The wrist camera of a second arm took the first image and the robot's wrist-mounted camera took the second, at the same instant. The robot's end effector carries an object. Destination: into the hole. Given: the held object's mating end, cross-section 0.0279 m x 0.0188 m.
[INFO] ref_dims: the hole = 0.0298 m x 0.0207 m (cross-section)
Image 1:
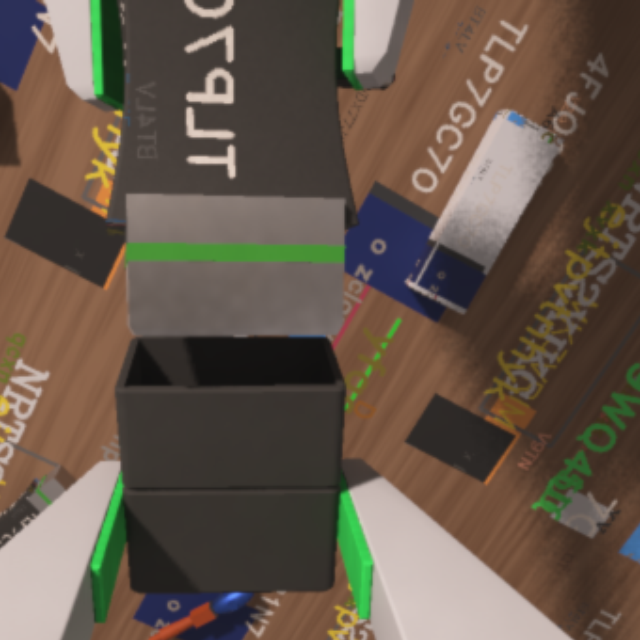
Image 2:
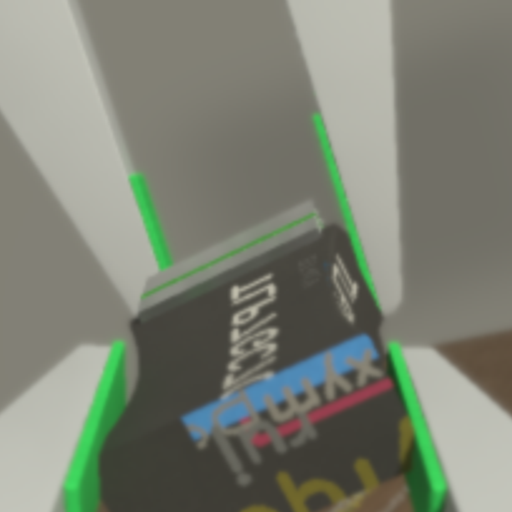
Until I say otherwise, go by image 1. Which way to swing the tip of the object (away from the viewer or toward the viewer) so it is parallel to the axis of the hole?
away
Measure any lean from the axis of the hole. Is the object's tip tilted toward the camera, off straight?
Yes.
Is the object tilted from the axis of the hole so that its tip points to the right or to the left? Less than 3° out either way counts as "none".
none
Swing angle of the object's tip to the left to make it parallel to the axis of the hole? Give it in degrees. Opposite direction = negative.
0
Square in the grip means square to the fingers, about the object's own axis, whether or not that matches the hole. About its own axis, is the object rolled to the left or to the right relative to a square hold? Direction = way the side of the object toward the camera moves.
right
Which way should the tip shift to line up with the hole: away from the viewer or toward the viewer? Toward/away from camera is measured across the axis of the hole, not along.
away
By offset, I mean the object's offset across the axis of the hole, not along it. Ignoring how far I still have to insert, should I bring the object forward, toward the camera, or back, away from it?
I should bring it back.
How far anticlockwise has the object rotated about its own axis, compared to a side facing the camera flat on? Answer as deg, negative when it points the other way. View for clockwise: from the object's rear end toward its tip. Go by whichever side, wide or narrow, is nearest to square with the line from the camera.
8
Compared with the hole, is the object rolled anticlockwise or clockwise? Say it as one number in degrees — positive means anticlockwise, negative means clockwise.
8
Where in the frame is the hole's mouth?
[230, 360]
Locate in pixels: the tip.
[228, 334]
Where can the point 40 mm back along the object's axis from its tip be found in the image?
[226, 31]
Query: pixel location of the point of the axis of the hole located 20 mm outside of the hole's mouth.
[229, 225]
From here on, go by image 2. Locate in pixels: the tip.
[256, 288]
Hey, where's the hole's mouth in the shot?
[270, 324]
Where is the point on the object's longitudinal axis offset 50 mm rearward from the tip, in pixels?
[255, 431]
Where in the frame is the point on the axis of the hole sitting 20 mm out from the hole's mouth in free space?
[258, 333]
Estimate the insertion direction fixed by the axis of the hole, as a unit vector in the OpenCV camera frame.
[0.08, -0.06, 1.00]
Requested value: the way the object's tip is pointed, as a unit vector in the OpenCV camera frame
[-0.02, -0.35, 0.94]
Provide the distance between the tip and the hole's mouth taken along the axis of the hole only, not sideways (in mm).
6 mm
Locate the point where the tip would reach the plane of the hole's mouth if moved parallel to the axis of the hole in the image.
[260, 287]
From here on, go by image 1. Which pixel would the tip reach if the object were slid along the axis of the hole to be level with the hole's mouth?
[229, 374]
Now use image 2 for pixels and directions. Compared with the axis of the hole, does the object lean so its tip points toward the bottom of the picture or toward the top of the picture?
up
